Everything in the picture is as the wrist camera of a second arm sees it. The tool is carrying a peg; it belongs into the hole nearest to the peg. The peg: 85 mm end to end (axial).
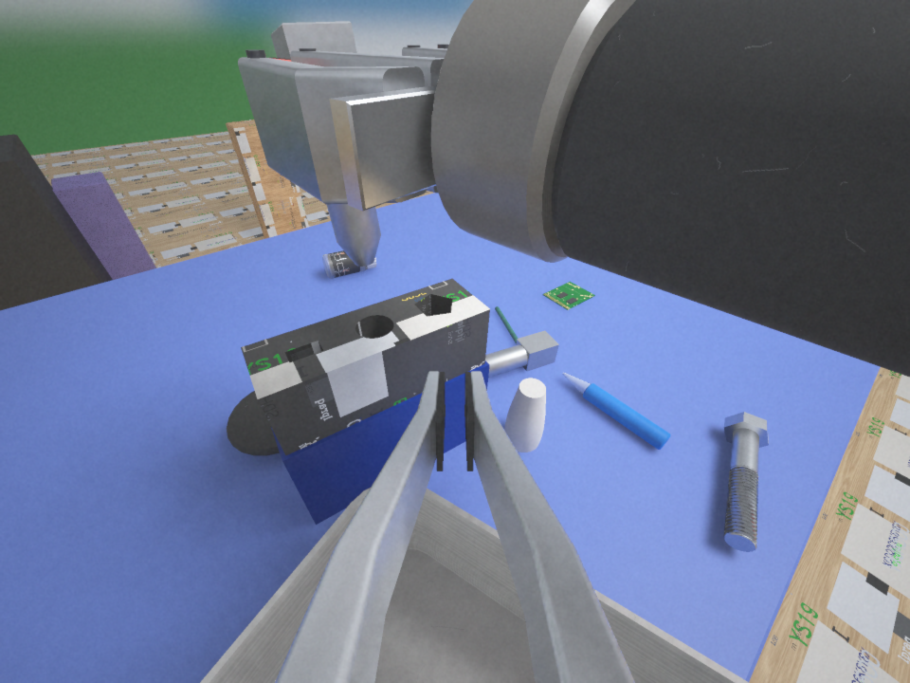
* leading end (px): [364, 262]
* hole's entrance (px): [374, 326]
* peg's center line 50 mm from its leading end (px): [336, 143]
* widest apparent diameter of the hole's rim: 38 px
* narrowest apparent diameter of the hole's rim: 23 px
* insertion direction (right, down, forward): [-0.02, 0.76, 0.65]
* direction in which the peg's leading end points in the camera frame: [0.08, 0.82, 0.57]
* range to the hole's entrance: 20.5 cm
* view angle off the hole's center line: 53°
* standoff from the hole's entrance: 38.4 mm
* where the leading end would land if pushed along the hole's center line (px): [375, 326]
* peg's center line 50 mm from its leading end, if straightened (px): [346, 145]
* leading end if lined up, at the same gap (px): [364, 262]
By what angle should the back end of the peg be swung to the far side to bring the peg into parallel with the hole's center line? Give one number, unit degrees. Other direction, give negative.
-7
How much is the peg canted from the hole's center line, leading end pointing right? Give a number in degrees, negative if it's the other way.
+4
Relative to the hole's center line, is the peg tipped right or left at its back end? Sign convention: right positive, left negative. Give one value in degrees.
-4
